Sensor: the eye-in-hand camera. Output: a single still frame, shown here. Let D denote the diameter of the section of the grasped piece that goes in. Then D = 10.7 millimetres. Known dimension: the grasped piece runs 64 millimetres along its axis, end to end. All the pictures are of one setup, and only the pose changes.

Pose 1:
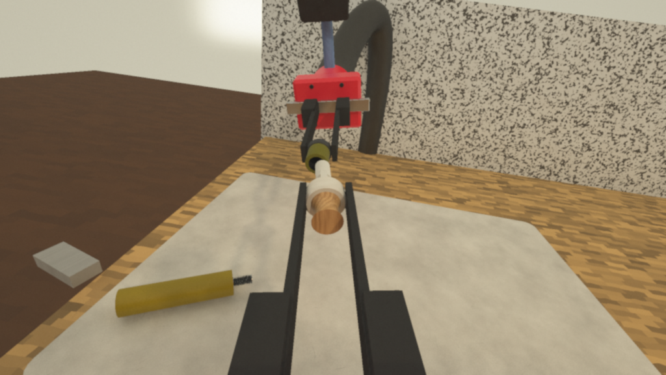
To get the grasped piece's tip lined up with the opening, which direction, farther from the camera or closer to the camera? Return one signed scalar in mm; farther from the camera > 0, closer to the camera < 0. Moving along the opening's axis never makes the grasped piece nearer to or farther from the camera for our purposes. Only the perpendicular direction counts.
1
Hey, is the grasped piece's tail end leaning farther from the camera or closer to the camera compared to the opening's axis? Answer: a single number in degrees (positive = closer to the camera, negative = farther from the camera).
2
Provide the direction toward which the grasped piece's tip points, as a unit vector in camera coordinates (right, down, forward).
[-0.08, -0.55, 0.83]

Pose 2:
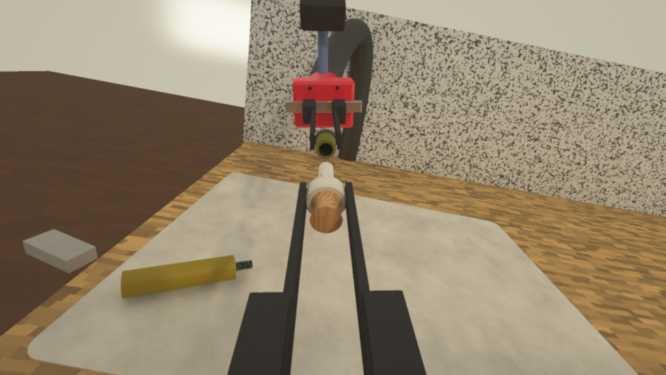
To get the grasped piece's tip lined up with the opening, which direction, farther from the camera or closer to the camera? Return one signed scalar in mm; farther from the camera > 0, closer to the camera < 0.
0
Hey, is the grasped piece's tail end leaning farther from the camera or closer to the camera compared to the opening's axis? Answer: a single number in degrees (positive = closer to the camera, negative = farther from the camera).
0
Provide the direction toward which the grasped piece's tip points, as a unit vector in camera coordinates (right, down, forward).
[-0.02, -0.51, 0.86]

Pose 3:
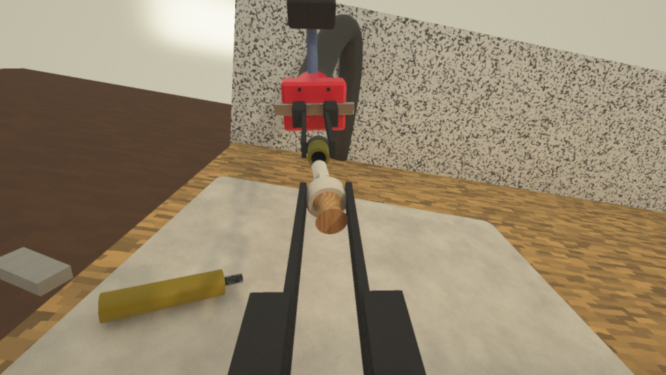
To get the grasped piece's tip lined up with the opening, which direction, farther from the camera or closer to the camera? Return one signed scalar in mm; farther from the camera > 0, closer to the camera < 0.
2
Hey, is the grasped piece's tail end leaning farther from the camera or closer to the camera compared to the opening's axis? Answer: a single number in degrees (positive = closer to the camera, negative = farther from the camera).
-2
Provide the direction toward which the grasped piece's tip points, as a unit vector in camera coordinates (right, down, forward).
[-0.15, -0.54, 0.83]

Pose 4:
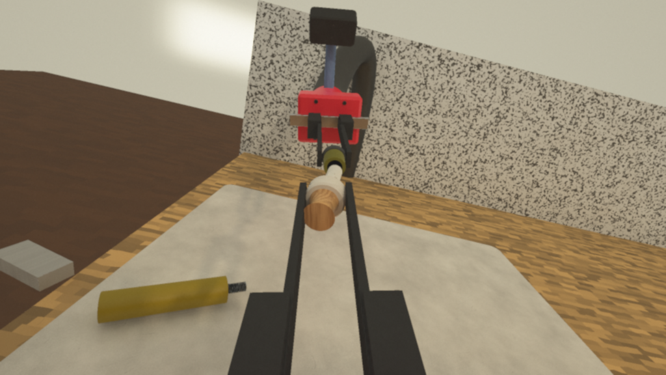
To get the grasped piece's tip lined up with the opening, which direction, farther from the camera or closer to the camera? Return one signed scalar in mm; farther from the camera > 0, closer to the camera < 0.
2
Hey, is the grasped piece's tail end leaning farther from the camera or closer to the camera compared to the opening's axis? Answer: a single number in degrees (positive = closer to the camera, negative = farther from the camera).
2
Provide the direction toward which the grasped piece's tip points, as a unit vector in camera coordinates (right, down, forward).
[0.15, -0.44, 0.88]

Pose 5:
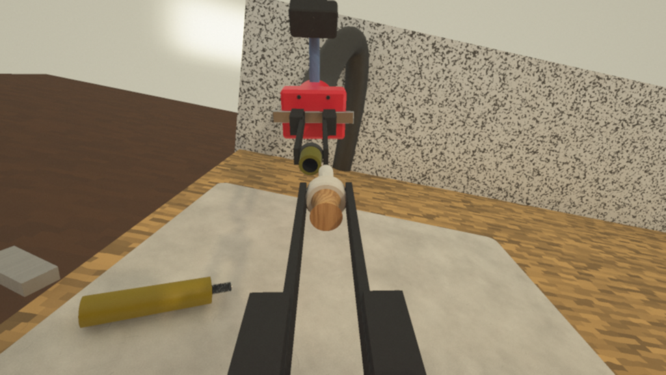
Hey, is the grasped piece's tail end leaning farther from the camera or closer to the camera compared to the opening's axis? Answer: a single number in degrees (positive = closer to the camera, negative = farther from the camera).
3
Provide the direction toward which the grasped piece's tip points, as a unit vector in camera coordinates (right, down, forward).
[-0.02, -0.44, 0.90]

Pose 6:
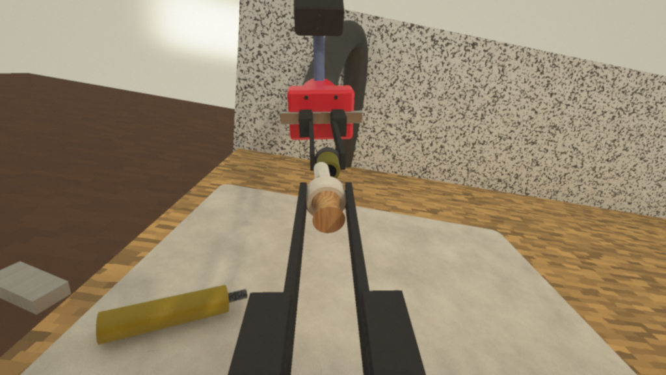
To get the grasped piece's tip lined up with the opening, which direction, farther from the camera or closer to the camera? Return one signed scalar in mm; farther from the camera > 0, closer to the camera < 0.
4
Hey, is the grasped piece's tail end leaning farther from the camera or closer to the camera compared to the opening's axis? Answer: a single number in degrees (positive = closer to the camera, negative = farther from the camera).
0
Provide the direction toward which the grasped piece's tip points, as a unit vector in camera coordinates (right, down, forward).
[-0.10, -0.50, 0.86]
